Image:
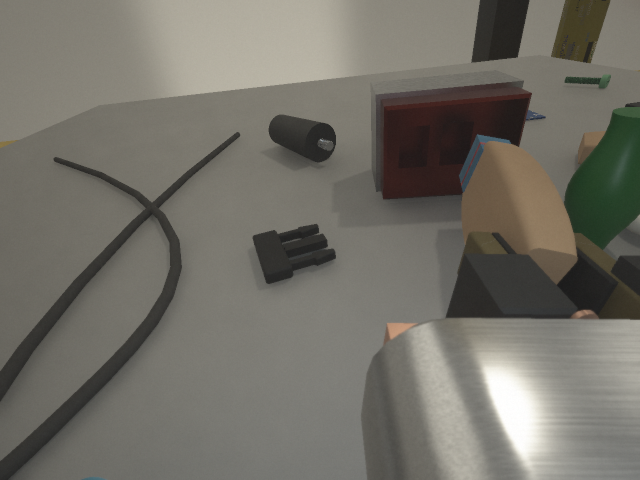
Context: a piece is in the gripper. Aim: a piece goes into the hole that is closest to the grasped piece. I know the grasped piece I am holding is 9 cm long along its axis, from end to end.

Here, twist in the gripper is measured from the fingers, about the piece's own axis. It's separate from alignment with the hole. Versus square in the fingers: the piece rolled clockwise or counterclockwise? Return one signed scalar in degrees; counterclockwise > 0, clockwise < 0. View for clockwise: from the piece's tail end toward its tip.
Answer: -5
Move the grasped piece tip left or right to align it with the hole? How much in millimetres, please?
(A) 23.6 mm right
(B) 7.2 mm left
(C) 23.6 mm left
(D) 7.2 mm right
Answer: B
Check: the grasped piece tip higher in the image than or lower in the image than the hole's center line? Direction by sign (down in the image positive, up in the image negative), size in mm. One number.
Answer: -0.7
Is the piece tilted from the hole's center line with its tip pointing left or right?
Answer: right
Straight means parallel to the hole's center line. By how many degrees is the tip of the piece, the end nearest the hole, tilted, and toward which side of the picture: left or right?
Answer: 8° to the right
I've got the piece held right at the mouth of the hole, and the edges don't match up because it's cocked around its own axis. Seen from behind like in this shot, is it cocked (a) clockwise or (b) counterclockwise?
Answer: a
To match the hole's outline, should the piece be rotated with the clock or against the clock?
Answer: against
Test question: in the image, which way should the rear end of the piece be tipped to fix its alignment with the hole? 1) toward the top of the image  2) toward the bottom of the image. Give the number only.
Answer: 1
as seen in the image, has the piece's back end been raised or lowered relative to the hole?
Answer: it's been lowered.
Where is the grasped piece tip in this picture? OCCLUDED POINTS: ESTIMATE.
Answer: (482, 157)
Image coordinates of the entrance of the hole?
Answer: (455, 144)
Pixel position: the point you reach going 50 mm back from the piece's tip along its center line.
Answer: (502, 213)
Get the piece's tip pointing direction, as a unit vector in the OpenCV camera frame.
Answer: [0.19, -0.65, 0.74]
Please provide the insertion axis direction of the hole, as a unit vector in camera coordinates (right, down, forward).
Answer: [0.05, -0.57, 0.82]
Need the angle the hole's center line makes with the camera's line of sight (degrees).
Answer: 26°
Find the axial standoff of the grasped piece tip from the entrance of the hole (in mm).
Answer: 23.1 mm
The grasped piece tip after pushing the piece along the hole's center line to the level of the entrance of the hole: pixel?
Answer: (468, 143)
